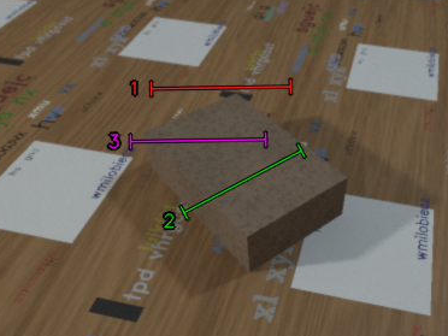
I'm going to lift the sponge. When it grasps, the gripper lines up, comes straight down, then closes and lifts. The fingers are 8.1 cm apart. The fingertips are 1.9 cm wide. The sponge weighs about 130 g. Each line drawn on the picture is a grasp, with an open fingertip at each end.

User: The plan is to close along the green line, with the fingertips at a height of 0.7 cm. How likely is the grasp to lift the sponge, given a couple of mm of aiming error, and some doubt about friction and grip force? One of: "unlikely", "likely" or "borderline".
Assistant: likely
